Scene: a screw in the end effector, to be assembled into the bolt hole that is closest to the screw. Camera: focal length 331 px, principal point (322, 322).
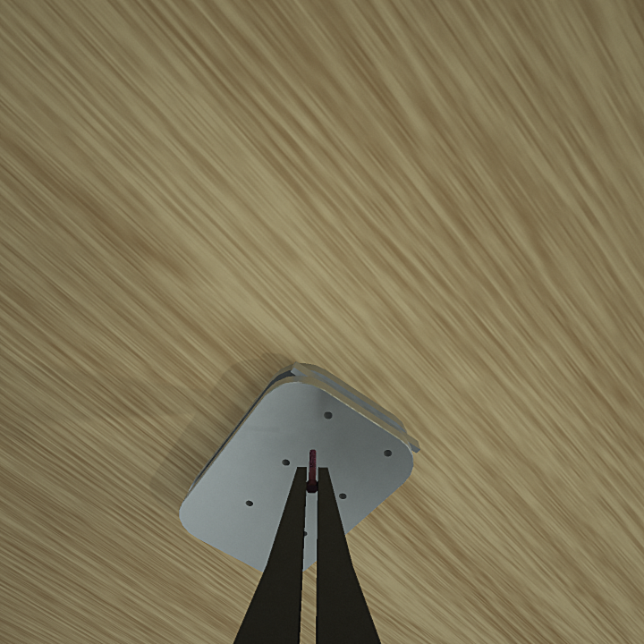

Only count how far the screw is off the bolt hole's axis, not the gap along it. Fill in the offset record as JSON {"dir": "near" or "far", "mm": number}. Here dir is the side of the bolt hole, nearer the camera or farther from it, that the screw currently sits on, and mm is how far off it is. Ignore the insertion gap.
{"dir": "far", "mm": 10.2}

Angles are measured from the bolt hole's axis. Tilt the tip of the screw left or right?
Right

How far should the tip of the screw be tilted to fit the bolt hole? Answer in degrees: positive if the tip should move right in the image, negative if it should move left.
+4°

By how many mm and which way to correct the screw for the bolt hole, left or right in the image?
5.1 mm right

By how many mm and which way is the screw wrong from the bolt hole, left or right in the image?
5.1 mm left
